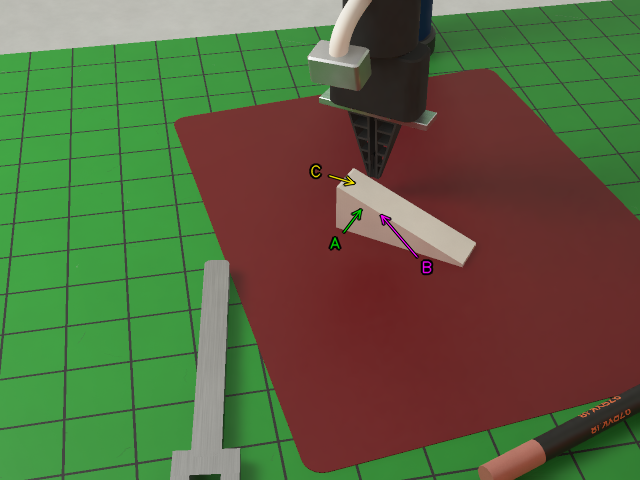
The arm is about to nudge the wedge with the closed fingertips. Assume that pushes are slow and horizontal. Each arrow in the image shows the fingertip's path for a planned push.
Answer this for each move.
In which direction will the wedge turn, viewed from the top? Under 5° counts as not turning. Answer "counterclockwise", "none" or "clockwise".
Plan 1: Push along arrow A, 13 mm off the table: clockwise
